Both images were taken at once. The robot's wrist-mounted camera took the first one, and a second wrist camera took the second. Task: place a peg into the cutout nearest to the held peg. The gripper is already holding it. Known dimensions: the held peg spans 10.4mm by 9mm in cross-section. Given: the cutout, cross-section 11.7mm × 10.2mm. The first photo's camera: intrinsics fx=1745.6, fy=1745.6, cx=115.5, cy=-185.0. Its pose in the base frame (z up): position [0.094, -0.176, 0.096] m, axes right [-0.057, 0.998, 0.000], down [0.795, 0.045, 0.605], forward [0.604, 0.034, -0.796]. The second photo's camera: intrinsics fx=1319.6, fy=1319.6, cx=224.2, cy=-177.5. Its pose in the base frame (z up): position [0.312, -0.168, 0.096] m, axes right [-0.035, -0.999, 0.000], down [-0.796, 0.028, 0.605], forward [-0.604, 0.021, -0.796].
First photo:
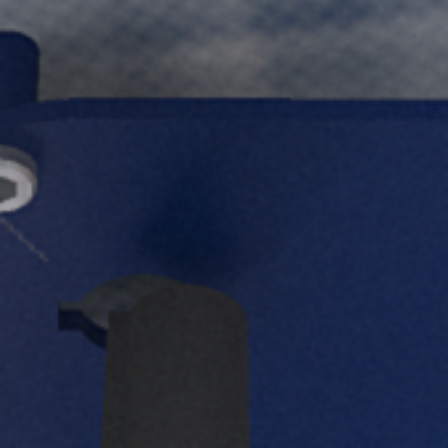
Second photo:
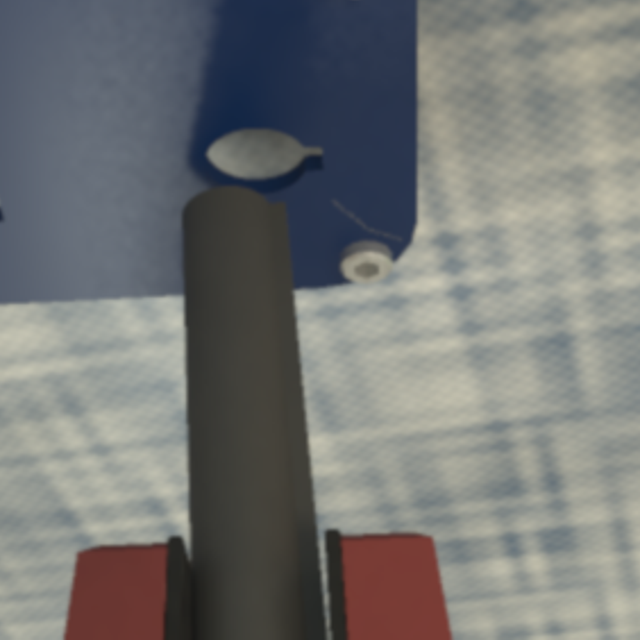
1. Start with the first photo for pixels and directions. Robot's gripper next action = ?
Swing the peg's rear end 3 degrees right, pivoting on its leading end. Move the peg 3 mm left and 4 mm farther from the camera. Then guide it straight in.
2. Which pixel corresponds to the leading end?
[187, 322]
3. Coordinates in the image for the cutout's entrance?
[142, 316]
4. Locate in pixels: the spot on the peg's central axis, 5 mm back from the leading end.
[187, 380]
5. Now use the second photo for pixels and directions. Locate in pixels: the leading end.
[226, 214]
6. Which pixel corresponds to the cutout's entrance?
[256, 162]
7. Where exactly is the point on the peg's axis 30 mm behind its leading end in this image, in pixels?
[243, 524]
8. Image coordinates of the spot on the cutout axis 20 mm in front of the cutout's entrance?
[261, 347]
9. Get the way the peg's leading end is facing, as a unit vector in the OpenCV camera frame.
[-0.05, -0.60, 0.80]
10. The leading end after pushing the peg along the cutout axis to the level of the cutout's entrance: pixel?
[226, 187]
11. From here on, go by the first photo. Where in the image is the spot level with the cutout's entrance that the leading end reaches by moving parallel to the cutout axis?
[186, 286]
